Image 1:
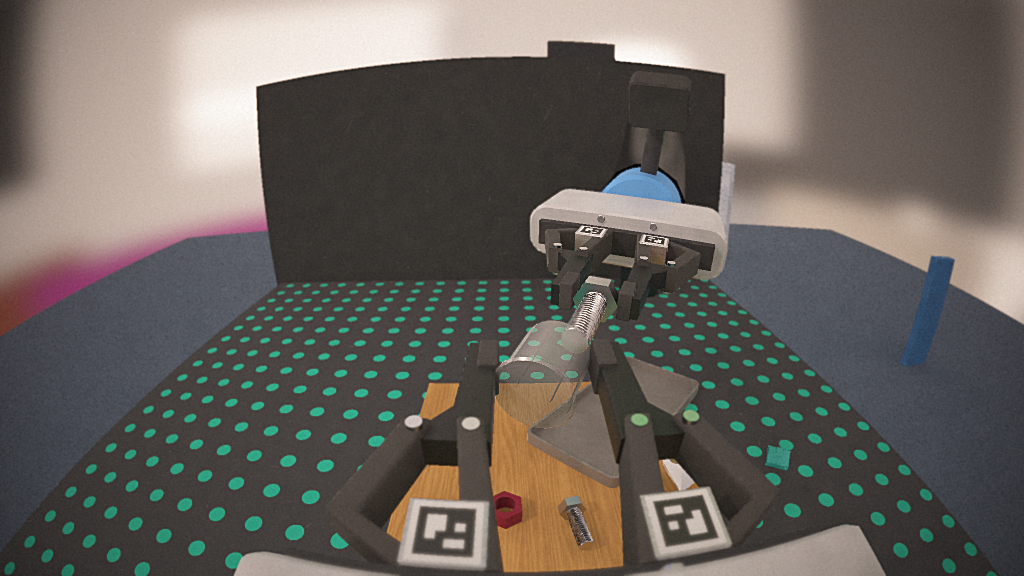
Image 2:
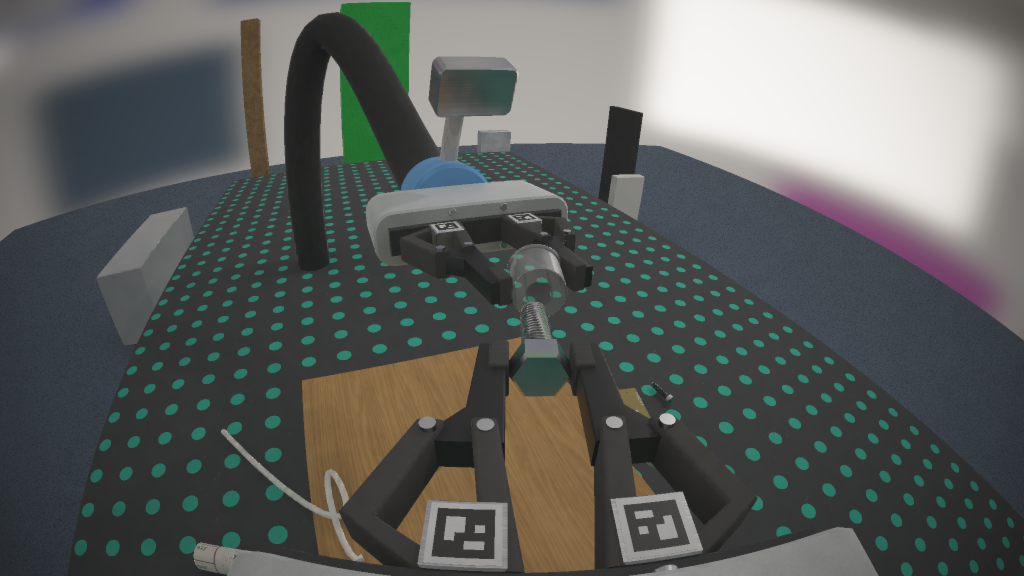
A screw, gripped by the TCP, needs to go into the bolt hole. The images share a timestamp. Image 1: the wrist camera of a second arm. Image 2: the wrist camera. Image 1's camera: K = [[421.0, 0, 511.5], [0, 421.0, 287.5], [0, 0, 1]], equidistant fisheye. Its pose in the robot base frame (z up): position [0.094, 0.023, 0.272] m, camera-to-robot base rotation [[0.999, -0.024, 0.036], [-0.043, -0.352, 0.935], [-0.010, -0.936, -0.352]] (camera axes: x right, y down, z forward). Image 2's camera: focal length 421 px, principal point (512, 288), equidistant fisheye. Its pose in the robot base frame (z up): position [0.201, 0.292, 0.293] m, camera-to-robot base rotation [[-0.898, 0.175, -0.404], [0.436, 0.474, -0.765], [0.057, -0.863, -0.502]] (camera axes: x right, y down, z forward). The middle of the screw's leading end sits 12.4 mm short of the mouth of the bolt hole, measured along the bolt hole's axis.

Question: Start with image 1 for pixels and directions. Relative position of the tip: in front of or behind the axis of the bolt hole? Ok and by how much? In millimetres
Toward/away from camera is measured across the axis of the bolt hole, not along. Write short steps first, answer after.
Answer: Image 1: tip at (574, 341), bolt hole at (557, 350)
Image 2: tip at (533, 313), bolt hole at (539, 294)
Let g be the gap along the axis, d the offset away from image 1's camera, and s the offset to the right in image 1
s ≈ 4.0 mm
In image 1 it looks 6.3 mm out along the axis: 0.6 g - 0.8 d + 0.02 s = 6.3
In image 2 it looks 7.5 mm out along the axis: 0.46 g + 0.88 d + 0.11 s = 7.5
Solving: g = 12.4 mm, d = 1.5 mm
=> behind, 1.5 mm
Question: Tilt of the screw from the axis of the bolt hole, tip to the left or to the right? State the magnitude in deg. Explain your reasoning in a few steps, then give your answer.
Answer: Tip at (574, 341)
30 mm back along its center line: (592, 307)
If it were straight, that would be at (591, 307)
The difference has a component of 1.1 px to the right
At about 2.22 px/mm, that's 1.1 / 2.22 = 0.5 mm
Its rear end leans asin(0.5 / 30) = 1° that way, so its tip points to the left
=> left, 1 deg
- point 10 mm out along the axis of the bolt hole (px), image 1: (565, 336)
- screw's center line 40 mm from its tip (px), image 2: (540, 370)
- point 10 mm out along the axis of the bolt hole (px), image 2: (541, 304)
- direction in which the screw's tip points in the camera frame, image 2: [-0.01, -0.43, 0.90]
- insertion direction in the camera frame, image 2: [-0.03, -0.43, 0.90]
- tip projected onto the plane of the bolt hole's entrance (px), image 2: (531, 299)
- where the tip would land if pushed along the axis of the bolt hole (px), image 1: (565, 358)
